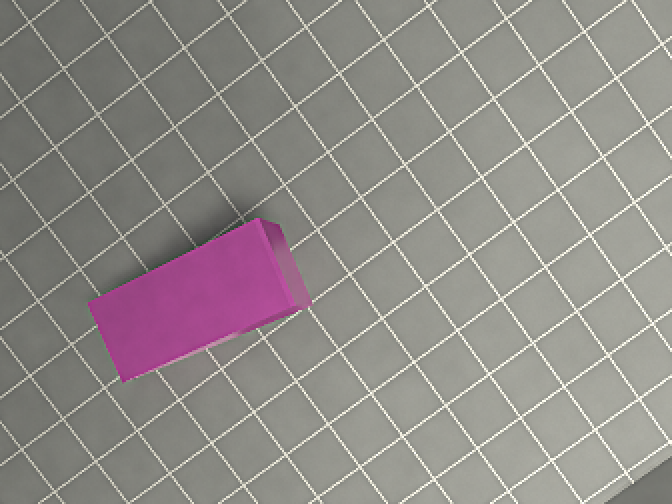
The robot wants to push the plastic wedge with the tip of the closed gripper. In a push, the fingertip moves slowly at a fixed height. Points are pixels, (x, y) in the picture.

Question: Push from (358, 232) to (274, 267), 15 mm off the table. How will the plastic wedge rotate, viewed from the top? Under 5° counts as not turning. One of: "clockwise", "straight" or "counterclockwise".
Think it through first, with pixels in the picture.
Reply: In the picture, it goes mostly left.
The center of mass is at (218, 293). Projected to the push's height, it's at (212, 293).
The push's line passes through the center of mass.
Pushing left, through the center of mass, slides it with almost no turn.
Answer: straight
